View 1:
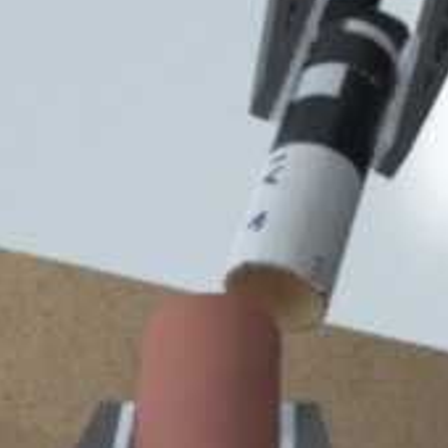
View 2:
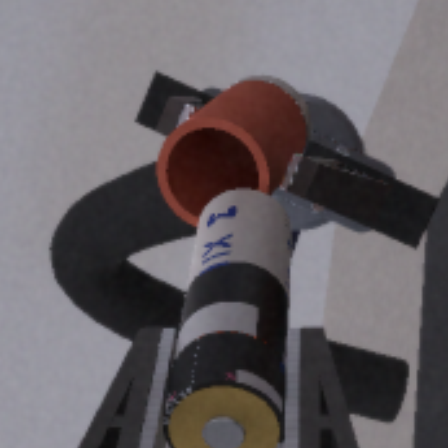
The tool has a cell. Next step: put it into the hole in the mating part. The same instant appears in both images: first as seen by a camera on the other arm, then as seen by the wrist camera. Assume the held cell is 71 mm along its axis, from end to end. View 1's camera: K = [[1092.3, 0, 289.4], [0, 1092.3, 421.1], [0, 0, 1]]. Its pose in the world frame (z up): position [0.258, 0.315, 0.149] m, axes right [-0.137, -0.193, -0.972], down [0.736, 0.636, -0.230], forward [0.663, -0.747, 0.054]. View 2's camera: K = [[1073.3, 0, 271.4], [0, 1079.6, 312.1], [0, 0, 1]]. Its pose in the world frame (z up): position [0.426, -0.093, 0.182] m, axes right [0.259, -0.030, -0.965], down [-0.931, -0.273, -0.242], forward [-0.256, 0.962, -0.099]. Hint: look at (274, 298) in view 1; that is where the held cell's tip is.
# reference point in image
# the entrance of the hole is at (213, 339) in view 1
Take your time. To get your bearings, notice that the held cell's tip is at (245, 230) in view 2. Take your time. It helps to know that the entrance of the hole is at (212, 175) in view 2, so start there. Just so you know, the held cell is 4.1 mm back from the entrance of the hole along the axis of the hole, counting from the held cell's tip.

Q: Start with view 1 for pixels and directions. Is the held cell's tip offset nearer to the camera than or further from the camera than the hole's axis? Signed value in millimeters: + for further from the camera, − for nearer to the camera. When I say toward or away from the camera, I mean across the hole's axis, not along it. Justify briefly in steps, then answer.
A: View 1: leading end at (274, 298), hole at (213, 339)
View 2: leading end at (245, 230), hole at (212, 175)
Let g be the gap along the axis, d the offset away from view 1's camera, and s the offset to the right in view 1
s ≈ 11.5 mm
In view 1 it looks 8.4 mm out along the axis: 0.76 g - 0.65 d + 0.02 s = 8.4
In view 2 it looks 3.3 mm out along the axis: 0.4 g - 0.82 d - 0.41 s = 3.3
Solving: g = 4.1 mm, d = -7.8 mm
Answer: -7.8

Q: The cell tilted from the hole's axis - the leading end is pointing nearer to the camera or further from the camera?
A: Further

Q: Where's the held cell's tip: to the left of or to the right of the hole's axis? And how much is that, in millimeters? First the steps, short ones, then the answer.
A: Leading end at (274, 298), hole at (213, 339)
Gap along the axis ≈ 4.1 mm
Pushed straight in, it lands at (274, 314)
Its miss has a component of 60.0 px to the right
Scale that way ≈ 5.22 px/mm
Offset = 60.0 / 5.22 = 11.5 mm
Answer: Right, 11.5 mm

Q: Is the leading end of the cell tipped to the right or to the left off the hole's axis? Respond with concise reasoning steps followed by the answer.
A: Leading end at (274, 298)
50 mm back along its center line: (333, 119)
If it were straight, that would be at (276, 130)
The difference has a component of 55.5 px to the right
At about 4.61 px/mm, that's 55.5 / 4.61 = 12.0 mm
Its rear end leans asin(12.0 / 50) = 14° that way, so its leading end points to the left
Answer: Left
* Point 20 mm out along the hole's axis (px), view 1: (217, 265)
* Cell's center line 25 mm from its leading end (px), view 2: (238, 289)
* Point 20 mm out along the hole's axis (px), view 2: (185, 202)
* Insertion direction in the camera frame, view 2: [0.23, -0.39, 0.89]
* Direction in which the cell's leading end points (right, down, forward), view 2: [0.03, -0.55, 0.83]
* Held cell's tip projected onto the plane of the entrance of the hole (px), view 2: (249, 224)
